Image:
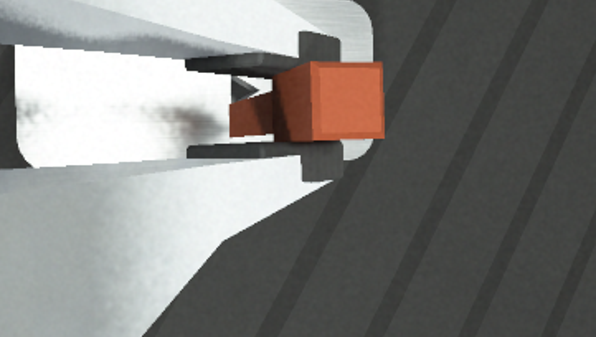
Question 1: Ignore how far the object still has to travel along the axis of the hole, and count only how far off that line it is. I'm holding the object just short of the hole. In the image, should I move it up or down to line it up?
up

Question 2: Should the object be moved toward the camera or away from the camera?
away from the camera

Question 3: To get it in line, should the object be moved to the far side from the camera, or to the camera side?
To the far side from the camera, 7 mm.

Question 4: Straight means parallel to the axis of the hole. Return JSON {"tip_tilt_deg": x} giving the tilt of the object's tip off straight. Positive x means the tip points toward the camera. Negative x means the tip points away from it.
{"tip_tilt_deg": -4}

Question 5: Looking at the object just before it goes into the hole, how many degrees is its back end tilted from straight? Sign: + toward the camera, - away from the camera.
+4°

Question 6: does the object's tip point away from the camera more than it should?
yes

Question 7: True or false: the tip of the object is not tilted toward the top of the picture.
True

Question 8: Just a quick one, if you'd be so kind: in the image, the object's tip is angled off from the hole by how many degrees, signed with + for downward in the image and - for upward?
+2°

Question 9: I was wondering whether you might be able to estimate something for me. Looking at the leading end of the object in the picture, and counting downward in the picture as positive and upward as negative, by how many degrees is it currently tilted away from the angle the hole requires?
+2°
